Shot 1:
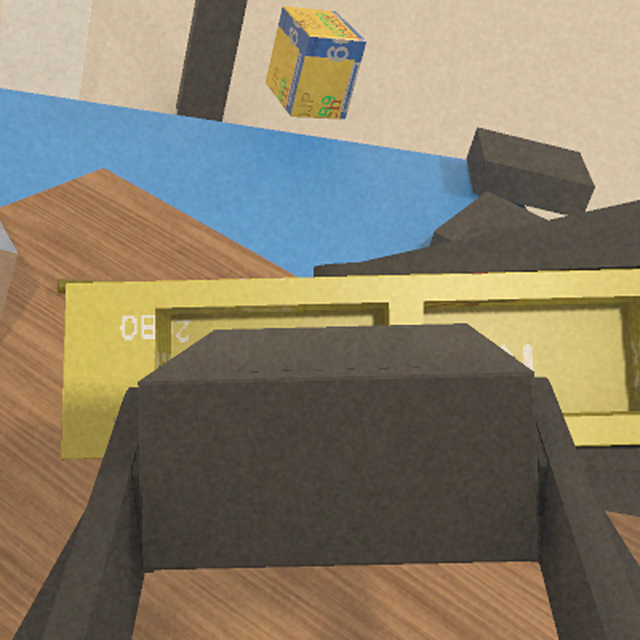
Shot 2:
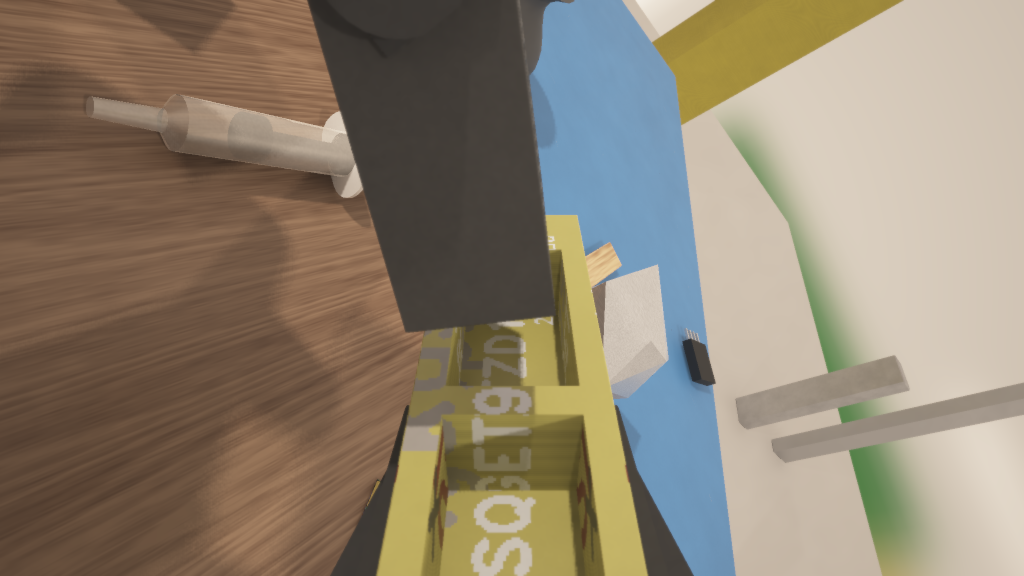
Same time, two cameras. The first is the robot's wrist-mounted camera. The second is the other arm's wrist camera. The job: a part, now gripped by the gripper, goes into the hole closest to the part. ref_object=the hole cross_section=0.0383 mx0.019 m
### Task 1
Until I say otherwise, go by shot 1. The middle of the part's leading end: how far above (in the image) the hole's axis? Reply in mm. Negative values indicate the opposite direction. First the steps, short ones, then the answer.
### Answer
Leading end at [342, 385], hole at [272, 364]
Gap along the axis ≈ 18.0 mm
Pushed straight in, it lands at [341, 384]
Its miss has a component of 20.8 px down in the image
Scale that way ≈ 6.31 px/mm
Offset = 20.8 / 6.31 = 3.3 mm
Final answer: -3.3
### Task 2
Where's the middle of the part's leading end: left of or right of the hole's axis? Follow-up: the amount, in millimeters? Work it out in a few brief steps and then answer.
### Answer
Leading end at [342, 385], hole at [272, 364]
Gap along the axis ≈ 18.0 mm
Pushed straight in, it lands at [341, 384]
Its miss has a component of 68.8 px right
Scale that way ≈ 6.19 px/mm
Offset = 68.8 / 6.19 = 11.1 mm
Final answer: 11.1 mm right
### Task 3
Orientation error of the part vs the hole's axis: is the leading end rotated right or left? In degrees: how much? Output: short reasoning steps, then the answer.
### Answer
Leading end at [342, 385]
50 mm back along its center line: [338, 468]
If it were straight, that would be at [344, 390]
The difference has a component of 6.3 px left
At about 10.84 px/mm, that's 6.3 / 10.84 = 0.6 mm
Its back end leans asin(0.6 / 50) = 1° that way, so its leading end points right
Final answer: 1° right
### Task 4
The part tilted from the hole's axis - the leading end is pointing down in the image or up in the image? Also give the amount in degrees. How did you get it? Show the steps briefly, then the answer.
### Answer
Leading end at [342, 385]
50 mm back along its center line: [338, 468]
If it were straight, that would be at [344, 390]
The difference has a component of 78.4 px down in the image
At about 11.18 px/mm, that's 78.4 / 11.18 = 7.0 mm
Its back end leans asin(7.0 / 50) = 8° that way, so its leading end points up in the image
Final answer: 8° up
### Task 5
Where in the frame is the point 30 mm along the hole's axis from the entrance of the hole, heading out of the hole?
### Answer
[258, 360]
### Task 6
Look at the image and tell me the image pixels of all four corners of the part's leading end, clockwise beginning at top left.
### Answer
[214, 329], [466, 323], [470, 442], [216, 448]
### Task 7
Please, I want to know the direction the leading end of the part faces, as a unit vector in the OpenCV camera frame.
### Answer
[0.01, 0.06, 1.00]
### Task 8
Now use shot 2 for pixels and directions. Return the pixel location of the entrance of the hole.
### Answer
[512, 307]
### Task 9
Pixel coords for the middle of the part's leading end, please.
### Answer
[486, 246]
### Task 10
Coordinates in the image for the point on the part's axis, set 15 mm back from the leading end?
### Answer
[466, 140]
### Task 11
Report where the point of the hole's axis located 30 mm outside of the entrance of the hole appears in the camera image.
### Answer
[512, 133]
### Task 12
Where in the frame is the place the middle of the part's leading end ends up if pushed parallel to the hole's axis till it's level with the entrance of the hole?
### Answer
[489, 349]
